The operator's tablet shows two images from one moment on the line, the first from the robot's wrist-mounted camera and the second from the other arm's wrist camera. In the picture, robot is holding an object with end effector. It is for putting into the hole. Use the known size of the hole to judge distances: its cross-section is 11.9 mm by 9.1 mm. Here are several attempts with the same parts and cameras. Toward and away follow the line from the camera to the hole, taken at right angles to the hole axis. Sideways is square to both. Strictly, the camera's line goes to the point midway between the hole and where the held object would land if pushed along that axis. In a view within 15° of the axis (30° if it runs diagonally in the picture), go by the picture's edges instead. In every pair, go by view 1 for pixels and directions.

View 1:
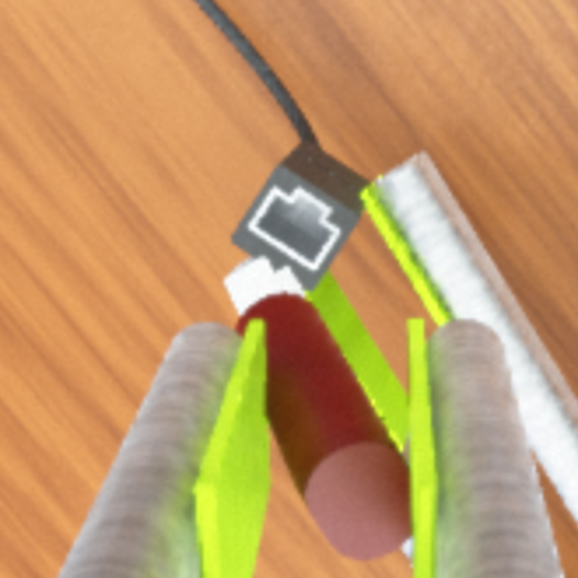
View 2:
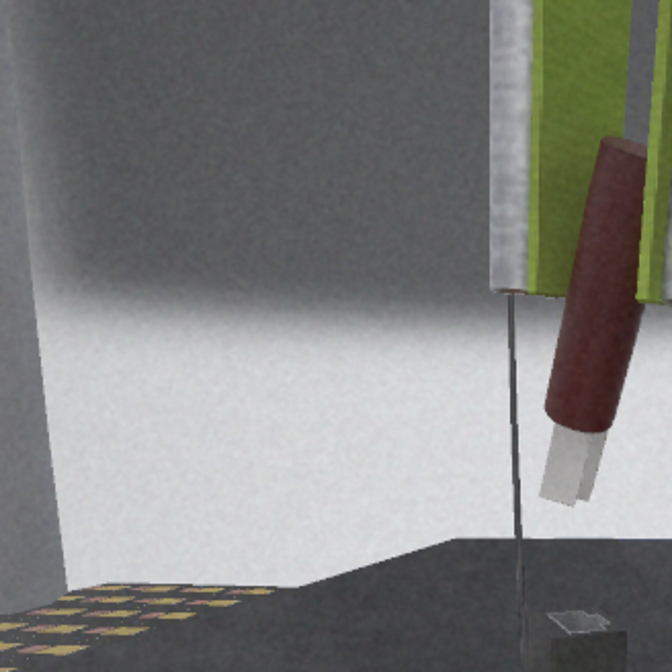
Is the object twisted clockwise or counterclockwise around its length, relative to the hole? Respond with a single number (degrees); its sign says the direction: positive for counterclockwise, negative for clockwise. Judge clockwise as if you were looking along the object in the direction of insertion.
-29

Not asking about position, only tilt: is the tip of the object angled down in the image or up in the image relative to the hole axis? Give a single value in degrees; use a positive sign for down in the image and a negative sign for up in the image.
-10

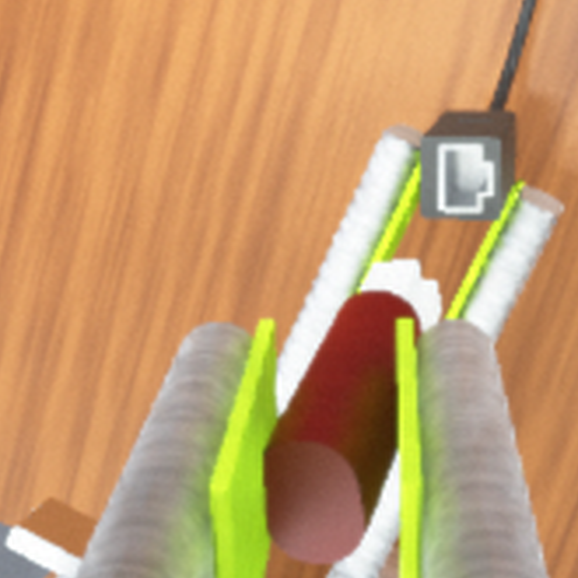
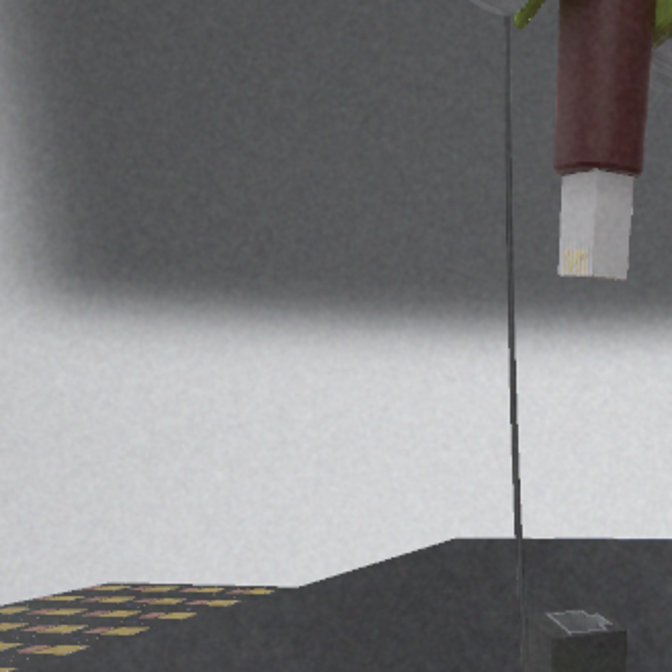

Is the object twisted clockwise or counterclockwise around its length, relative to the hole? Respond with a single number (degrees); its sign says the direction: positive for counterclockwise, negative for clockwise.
7

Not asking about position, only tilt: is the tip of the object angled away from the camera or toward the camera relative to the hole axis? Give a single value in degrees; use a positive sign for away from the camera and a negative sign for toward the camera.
-6

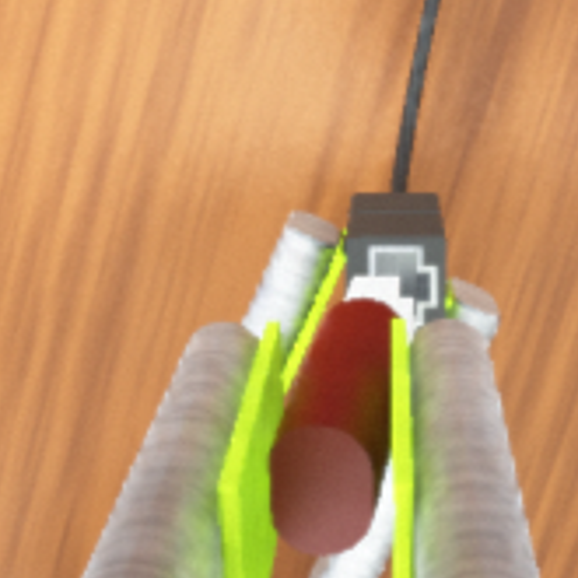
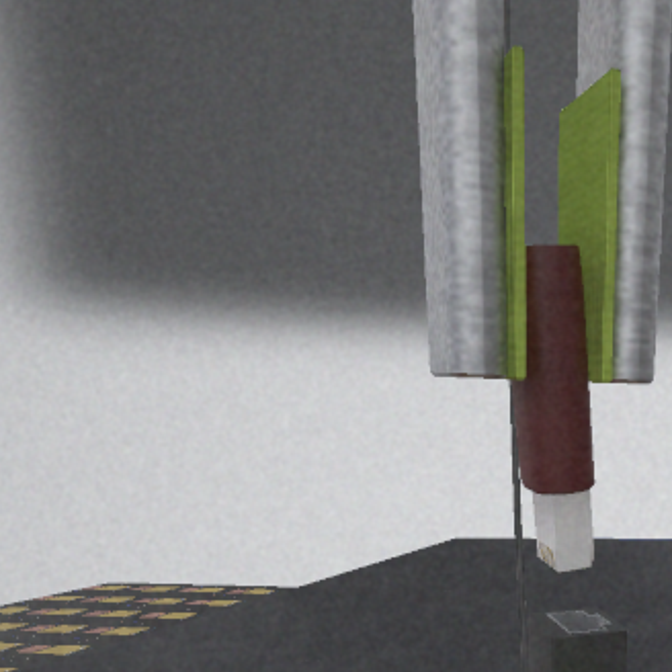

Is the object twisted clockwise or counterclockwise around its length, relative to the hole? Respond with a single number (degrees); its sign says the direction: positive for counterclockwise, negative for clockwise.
0

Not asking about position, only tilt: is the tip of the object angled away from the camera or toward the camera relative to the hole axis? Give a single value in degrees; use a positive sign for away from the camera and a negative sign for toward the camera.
-2

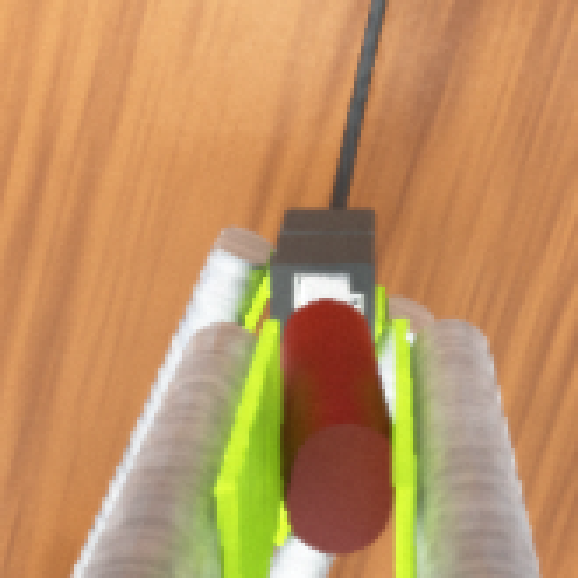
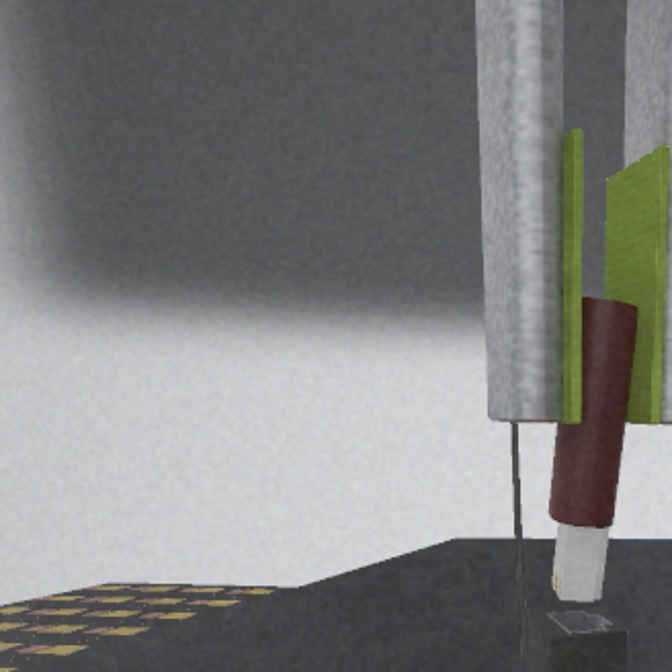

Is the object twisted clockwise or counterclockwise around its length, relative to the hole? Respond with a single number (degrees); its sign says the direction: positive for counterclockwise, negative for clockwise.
-12

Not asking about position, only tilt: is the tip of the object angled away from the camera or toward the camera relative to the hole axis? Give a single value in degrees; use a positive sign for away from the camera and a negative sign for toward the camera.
1

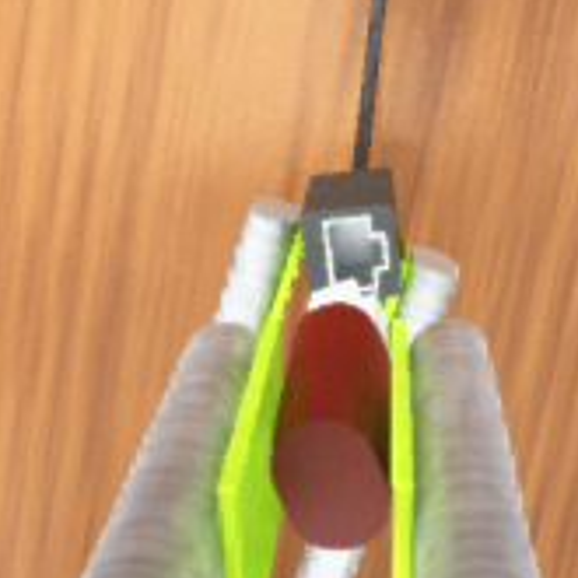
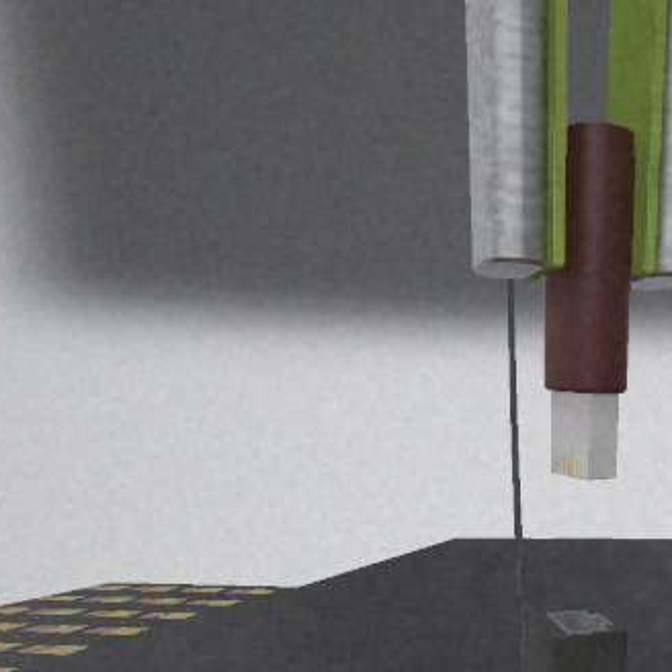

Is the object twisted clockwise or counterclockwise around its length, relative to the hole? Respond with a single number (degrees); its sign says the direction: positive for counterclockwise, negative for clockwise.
14

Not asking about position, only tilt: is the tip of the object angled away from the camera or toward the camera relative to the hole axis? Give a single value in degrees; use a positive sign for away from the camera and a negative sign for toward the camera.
0

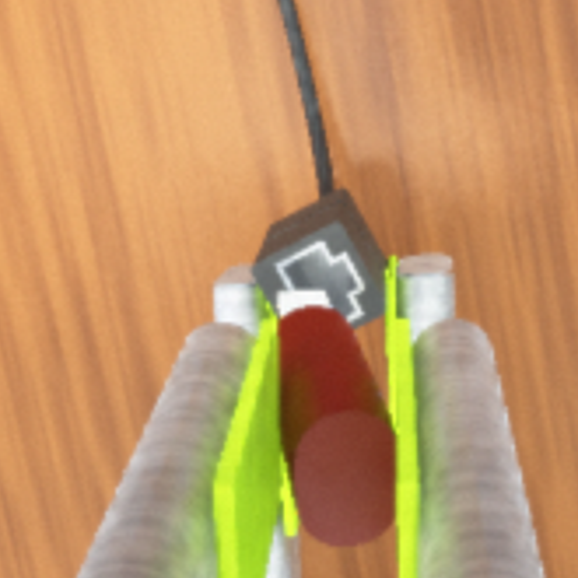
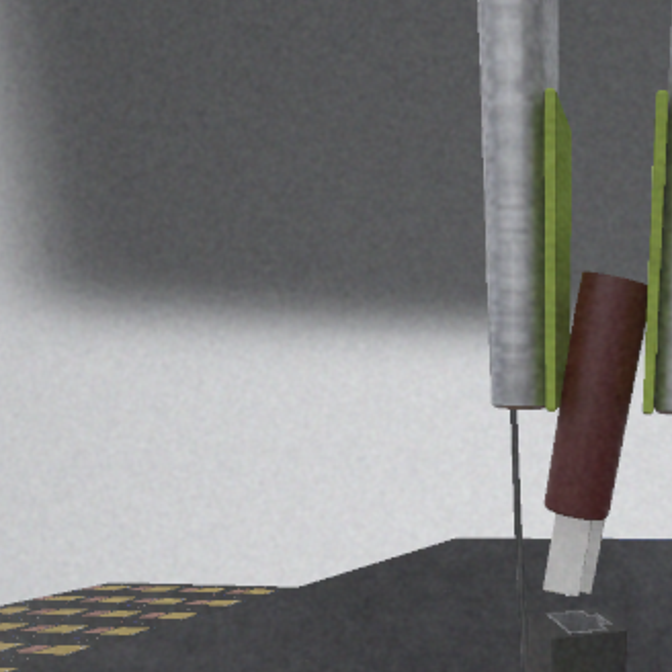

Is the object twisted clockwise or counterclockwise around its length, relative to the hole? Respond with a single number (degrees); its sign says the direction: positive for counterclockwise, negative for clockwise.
-27
